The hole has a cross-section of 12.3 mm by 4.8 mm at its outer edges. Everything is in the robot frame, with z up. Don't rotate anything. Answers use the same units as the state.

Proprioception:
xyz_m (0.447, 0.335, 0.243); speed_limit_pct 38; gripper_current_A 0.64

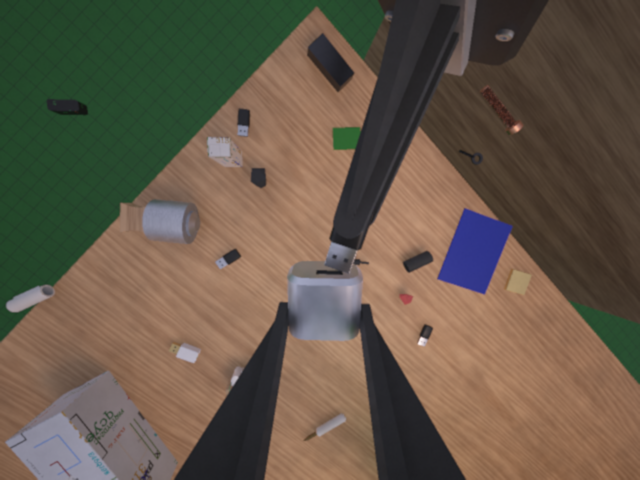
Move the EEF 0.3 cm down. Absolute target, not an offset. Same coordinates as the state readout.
(0.447, 0.335, 0.240)
